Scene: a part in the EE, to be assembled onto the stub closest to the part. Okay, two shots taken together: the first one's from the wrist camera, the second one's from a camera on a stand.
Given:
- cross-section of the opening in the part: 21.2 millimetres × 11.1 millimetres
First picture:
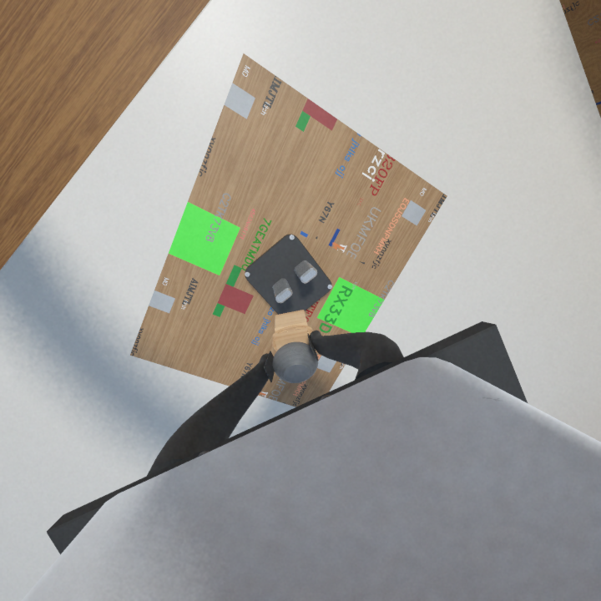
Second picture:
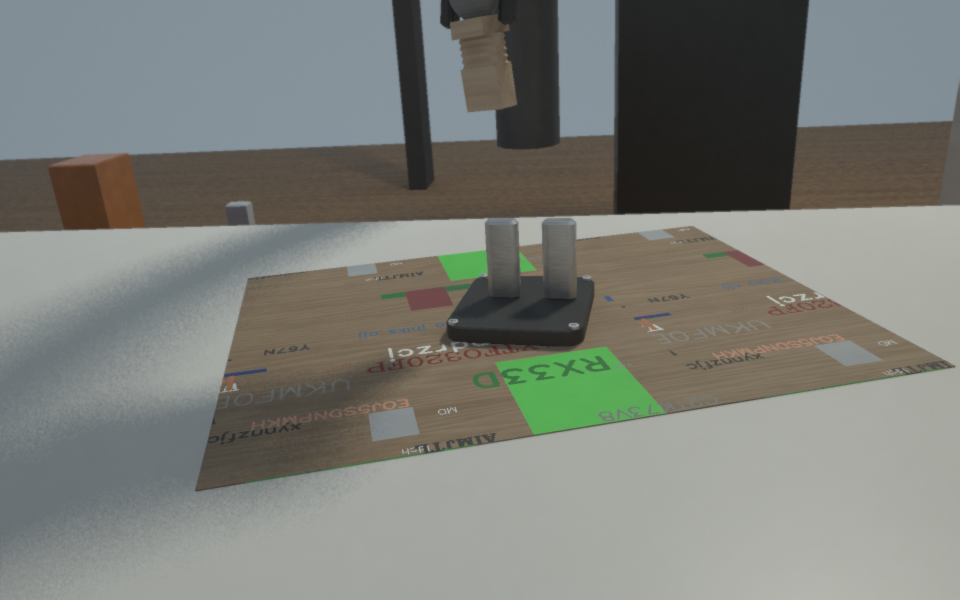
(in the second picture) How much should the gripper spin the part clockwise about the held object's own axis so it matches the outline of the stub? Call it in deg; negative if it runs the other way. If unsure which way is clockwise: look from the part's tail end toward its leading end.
-27.5
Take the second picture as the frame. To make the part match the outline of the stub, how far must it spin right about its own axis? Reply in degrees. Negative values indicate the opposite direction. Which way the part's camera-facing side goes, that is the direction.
27.5
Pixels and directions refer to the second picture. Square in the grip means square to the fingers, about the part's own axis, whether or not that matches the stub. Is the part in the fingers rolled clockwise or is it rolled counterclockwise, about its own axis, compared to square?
clockwise
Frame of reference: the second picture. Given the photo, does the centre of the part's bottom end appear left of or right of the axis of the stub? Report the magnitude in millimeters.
2.2 mm left
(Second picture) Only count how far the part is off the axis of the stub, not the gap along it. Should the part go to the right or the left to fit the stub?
It should go to the right.
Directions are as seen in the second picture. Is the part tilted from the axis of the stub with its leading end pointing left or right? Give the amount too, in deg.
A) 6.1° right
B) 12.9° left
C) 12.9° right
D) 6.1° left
A
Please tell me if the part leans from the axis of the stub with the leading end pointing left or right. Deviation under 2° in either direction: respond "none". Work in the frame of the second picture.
right
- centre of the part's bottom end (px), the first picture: (291, 320)
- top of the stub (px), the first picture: (284, 296)
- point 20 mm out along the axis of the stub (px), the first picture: (286, 302)
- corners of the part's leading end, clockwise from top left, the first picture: (274, 315), (304, 309), (307, 325), (278, 330)
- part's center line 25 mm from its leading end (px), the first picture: (292, 334)
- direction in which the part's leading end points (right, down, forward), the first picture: [-0.08, -0.40, 0.91]
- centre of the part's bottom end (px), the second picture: (492, 108)
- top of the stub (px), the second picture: (501, 219)
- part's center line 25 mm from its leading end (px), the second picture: (485, 63)
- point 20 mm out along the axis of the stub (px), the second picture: (499, 186)
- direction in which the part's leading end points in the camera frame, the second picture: [0.16, 0.93, 0.33]
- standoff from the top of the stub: 65.5 mm
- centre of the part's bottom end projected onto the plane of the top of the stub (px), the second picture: (497, 219)
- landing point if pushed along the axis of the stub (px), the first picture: (282, 297)
